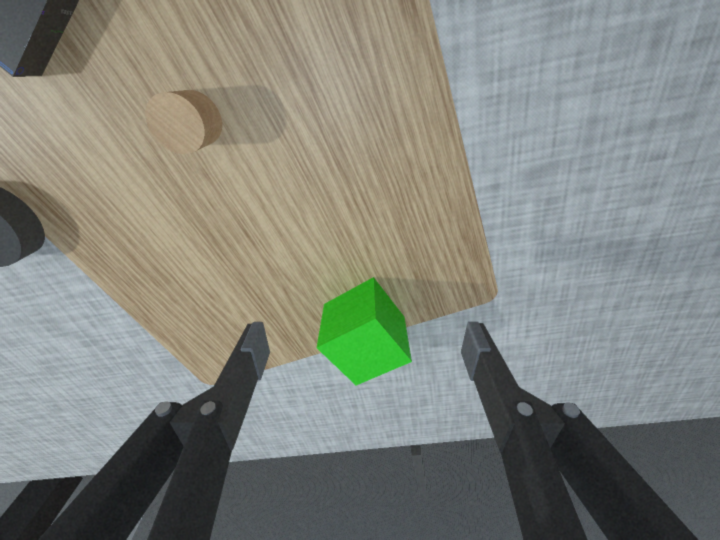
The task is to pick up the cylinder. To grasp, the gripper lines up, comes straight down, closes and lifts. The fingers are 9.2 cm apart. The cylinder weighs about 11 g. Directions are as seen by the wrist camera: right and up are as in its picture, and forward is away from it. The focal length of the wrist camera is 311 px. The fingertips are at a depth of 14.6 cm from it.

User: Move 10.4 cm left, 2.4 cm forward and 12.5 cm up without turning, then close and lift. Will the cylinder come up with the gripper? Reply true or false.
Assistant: true

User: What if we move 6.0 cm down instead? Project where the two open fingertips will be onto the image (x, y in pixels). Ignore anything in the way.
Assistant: [267, 463] and [463, 464]
